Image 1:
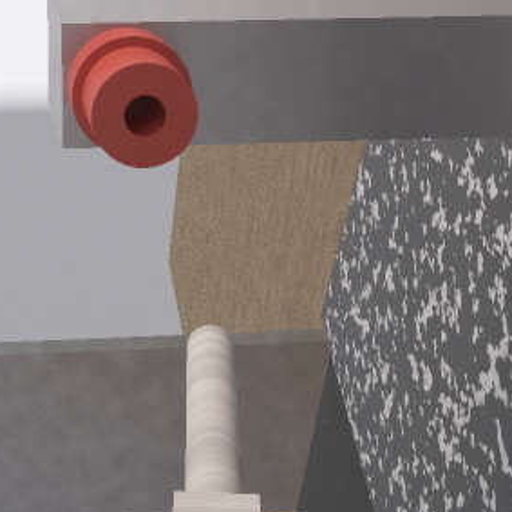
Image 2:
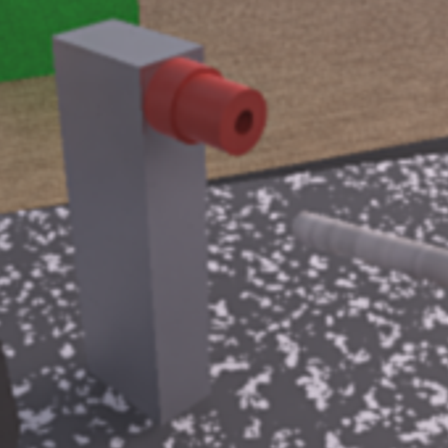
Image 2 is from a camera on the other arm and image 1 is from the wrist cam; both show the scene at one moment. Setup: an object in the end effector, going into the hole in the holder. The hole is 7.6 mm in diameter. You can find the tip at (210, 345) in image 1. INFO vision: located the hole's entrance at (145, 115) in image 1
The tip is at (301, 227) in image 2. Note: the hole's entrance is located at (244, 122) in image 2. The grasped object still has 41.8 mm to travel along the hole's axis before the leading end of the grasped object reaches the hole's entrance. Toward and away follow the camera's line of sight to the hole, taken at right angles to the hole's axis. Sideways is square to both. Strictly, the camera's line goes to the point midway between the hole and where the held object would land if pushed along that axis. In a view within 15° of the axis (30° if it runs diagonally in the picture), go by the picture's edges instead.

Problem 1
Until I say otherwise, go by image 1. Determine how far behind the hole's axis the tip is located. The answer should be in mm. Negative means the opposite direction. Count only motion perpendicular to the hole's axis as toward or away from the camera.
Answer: 25.2
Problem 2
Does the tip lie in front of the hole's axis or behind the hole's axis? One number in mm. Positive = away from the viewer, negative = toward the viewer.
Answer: 25.2
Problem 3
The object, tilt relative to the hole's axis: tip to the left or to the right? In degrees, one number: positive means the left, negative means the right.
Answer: -10
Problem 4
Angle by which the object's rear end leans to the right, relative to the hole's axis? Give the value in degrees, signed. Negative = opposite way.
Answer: -10
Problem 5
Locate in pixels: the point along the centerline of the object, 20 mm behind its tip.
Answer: (211, 408)
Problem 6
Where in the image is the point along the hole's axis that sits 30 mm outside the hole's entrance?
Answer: (171, 157)
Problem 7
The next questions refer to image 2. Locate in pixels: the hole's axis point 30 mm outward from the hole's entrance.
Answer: (332, 155)
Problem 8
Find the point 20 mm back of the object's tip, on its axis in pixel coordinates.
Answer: (372, 247)
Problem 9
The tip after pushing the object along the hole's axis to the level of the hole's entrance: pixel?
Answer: (173, 168)
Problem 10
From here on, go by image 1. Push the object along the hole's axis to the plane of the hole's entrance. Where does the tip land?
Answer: (167, 256)
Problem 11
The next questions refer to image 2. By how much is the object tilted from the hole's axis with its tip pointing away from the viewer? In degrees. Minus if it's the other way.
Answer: 8
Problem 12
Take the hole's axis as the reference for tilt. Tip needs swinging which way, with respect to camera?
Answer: Toward the camera.
